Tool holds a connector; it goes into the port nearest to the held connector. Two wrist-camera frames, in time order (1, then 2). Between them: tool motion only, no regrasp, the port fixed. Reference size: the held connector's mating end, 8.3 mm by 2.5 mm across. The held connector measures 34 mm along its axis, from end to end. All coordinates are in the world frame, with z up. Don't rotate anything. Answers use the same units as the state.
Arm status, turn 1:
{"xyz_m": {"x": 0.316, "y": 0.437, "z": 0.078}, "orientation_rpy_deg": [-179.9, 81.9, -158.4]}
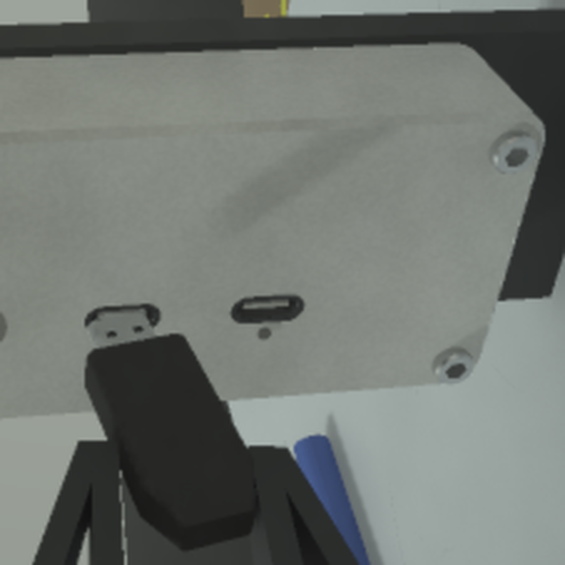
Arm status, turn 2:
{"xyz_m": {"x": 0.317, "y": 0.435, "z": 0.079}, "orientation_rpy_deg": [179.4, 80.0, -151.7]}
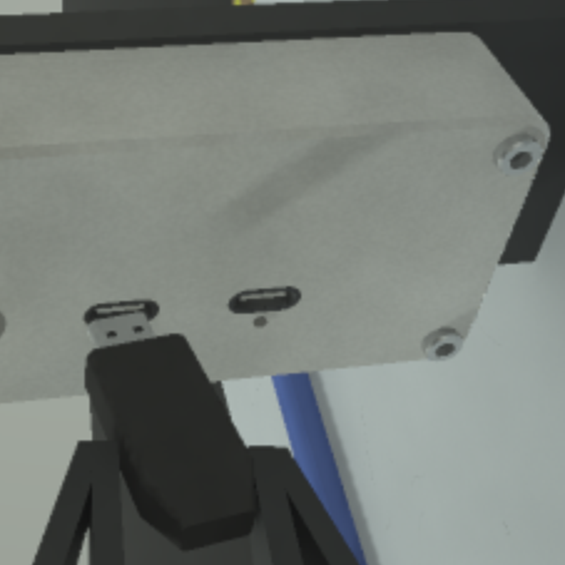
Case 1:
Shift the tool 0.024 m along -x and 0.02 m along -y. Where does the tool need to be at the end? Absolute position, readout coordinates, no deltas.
{"x": 0.293, "y": 0.415, "z": 0.079}
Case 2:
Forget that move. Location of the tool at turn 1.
{"x": 0.316, "y": 0.437, "z": 0.078}
